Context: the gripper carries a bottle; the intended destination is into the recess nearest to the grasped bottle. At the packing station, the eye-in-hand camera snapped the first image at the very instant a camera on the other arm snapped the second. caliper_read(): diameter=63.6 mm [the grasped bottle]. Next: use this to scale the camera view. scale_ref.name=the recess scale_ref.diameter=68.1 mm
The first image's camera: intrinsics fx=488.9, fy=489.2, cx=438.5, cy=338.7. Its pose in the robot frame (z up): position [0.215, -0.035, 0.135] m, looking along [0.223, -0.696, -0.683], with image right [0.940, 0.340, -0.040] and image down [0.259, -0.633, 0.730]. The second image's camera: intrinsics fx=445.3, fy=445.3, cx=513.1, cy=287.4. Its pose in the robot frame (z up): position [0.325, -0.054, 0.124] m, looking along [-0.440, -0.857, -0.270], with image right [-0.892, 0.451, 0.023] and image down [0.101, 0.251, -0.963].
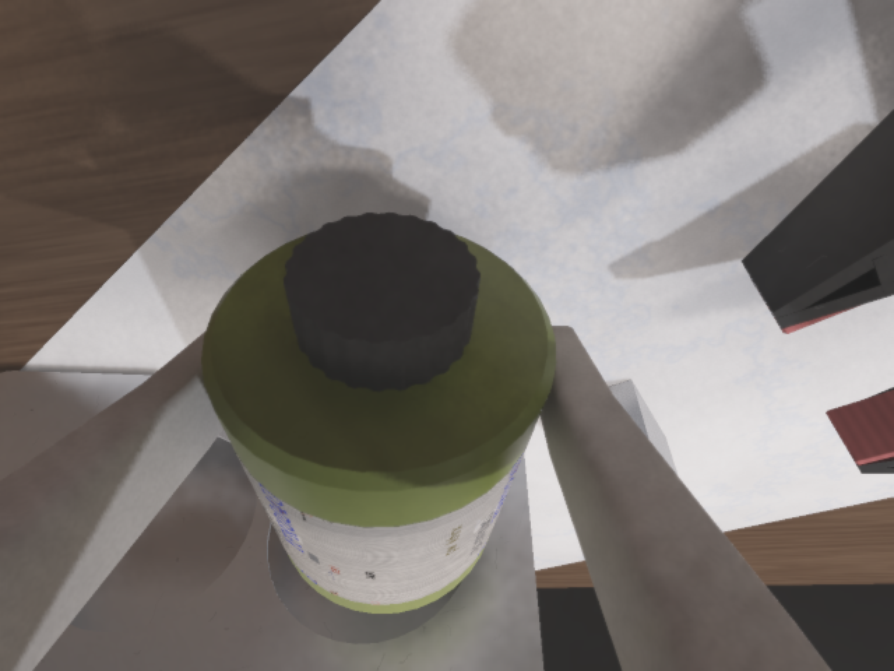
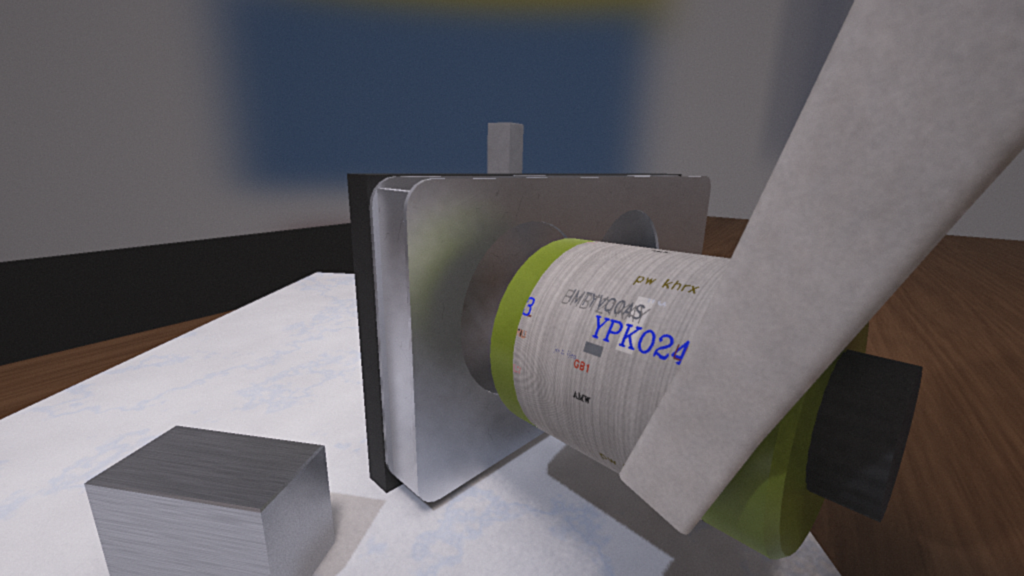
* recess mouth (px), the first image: [371, 525]
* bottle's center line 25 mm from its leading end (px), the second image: [618, 350]
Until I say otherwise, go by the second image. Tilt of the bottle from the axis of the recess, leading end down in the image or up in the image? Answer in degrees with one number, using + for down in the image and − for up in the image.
+0.2
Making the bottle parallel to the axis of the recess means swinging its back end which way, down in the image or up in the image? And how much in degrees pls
0.2 degrees down
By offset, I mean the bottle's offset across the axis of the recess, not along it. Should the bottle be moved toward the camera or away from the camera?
away from the camera
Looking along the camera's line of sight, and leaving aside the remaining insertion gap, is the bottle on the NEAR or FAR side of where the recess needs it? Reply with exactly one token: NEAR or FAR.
NEAR
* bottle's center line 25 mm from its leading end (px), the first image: [388, 459]
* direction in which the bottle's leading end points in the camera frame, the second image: [-0.68, -0.18, 0.71]
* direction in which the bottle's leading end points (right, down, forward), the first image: [-0.07, 0.65, 0.75]
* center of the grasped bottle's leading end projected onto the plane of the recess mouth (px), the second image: [516, 316]
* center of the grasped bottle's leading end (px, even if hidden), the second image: [557, 329]
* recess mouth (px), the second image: [528, 310]
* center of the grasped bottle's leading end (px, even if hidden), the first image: [388, 498]
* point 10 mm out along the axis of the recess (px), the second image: [548, 316]
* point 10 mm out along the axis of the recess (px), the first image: [368, 513]
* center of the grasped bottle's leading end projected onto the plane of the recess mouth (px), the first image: [393, 524]
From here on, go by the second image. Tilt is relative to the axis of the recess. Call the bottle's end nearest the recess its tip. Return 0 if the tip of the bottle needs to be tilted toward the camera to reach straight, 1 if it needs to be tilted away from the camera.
0
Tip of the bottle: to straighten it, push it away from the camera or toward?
Toward
